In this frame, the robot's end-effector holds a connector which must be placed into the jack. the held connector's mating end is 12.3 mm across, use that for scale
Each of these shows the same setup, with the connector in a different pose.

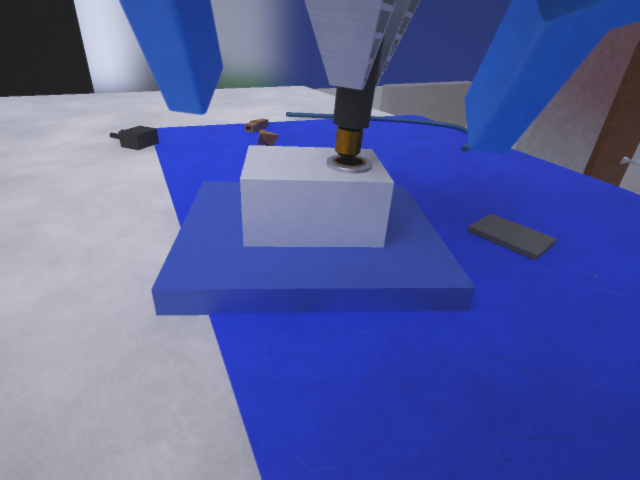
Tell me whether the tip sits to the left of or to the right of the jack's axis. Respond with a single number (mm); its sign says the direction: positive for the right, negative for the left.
-2
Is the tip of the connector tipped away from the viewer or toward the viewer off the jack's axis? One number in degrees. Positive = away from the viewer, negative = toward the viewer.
-1
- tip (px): (346, 154)
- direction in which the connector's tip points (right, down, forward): [-0.10, 0.87, 0.49]
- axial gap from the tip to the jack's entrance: 3 mm

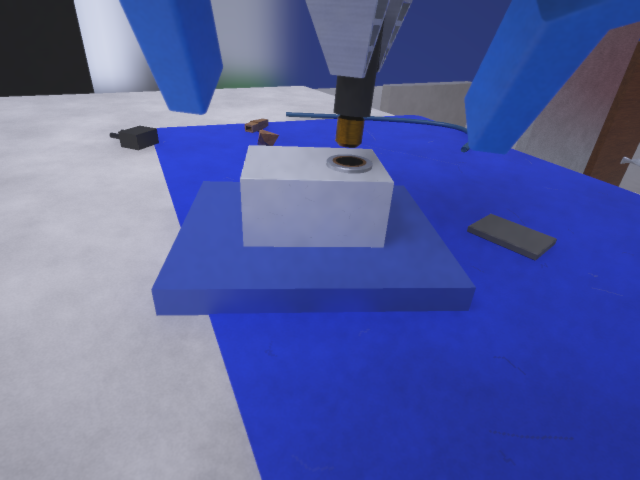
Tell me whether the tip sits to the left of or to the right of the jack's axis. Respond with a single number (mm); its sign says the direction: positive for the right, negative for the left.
-1
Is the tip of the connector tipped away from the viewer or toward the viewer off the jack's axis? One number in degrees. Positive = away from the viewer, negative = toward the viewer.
-5
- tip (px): (347, 145)
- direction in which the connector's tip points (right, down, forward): [-0.09, 0.90, 0.42]
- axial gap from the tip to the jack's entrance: 7 mm
